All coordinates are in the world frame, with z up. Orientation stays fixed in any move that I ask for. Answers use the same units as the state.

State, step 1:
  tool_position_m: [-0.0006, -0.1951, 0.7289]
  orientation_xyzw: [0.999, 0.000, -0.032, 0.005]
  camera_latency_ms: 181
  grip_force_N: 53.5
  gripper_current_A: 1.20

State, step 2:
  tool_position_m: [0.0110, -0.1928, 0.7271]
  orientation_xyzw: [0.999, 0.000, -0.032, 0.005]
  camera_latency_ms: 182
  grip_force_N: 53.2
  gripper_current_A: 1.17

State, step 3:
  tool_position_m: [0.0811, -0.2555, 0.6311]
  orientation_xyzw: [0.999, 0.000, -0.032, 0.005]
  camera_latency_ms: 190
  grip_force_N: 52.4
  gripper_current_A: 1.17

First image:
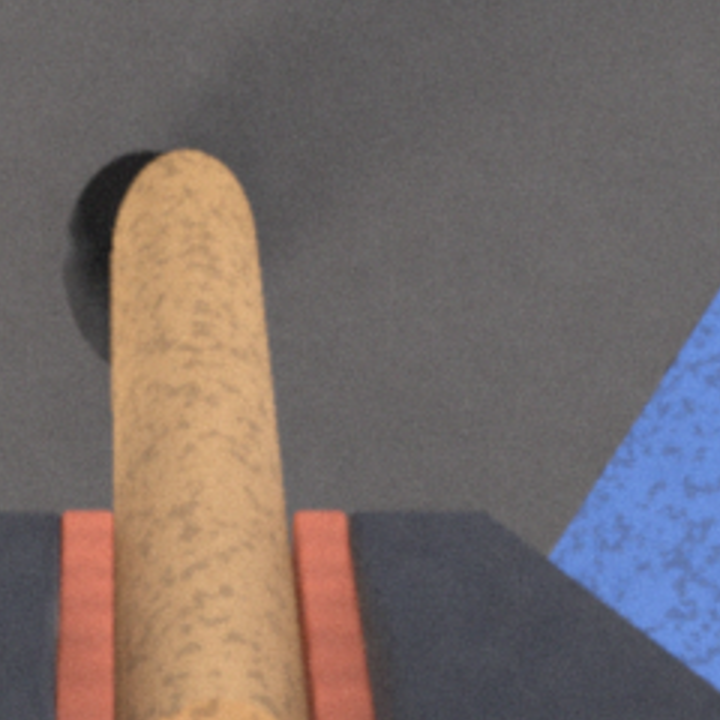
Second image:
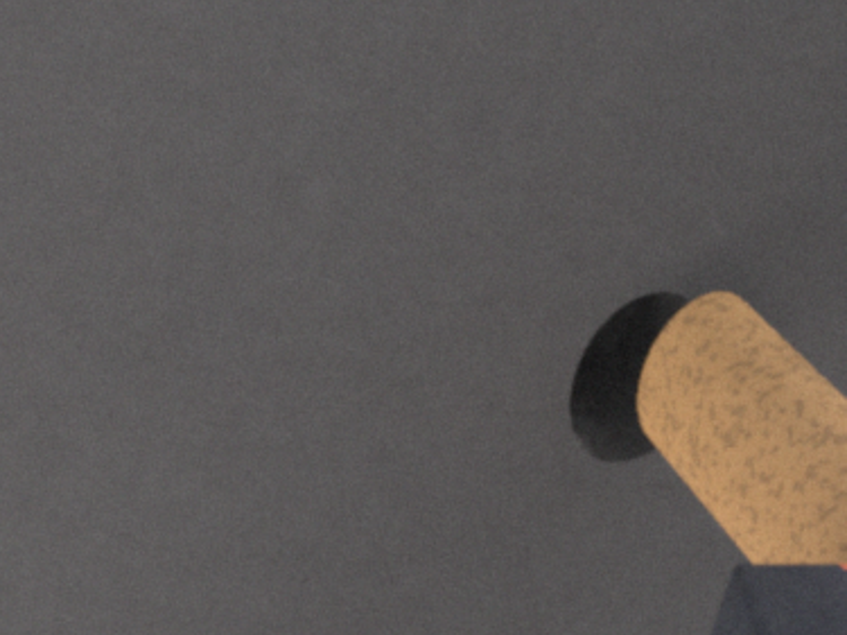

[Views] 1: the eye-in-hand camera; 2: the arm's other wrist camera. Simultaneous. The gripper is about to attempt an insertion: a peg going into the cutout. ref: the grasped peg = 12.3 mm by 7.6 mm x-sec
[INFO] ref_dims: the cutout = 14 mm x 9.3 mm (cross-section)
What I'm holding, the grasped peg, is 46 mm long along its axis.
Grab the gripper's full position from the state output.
[0.0811, -0.2555, 0.6311]
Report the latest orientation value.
[0.999, 0.000, -0.032, 0.005]
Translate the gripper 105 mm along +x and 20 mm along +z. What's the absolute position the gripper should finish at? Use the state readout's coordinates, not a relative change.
[0.1861, -0.2555, 0.6511]
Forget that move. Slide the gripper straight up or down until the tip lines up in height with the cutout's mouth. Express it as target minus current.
[0.0000, 0.0000, -0.0036]
